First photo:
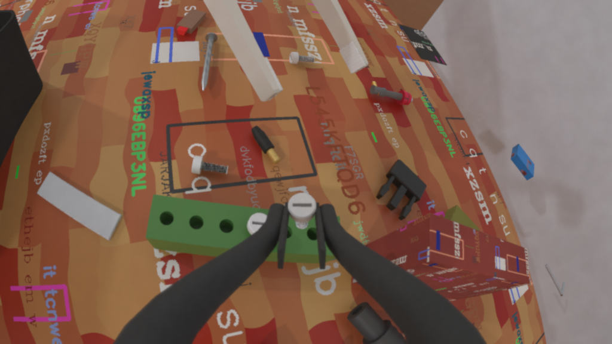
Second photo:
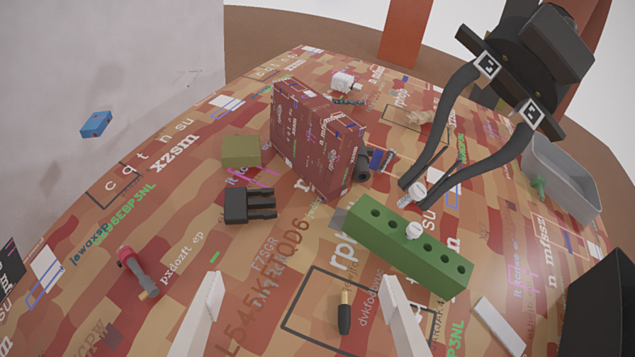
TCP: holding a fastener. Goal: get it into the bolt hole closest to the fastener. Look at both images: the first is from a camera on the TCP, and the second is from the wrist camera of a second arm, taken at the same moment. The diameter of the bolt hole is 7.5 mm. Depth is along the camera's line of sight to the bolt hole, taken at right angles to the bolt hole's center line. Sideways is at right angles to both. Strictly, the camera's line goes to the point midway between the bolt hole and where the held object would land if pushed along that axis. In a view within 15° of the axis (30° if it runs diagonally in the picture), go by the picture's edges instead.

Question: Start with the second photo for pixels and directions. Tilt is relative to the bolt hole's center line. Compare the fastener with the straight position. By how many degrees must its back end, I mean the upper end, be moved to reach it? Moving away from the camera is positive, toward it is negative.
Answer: +3°
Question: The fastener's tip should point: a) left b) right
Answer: b
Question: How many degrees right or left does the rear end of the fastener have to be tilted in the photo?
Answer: 18° left.
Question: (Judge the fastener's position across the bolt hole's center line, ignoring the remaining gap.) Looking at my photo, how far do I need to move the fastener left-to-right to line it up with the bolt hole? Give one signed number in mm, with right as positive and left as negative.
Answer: +2.6 mm
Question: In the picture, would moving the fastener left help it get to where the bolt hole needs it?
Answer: No
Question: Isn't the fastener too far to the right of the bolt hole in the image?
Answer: No
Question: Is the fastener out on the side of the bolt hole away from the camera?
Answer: Yes
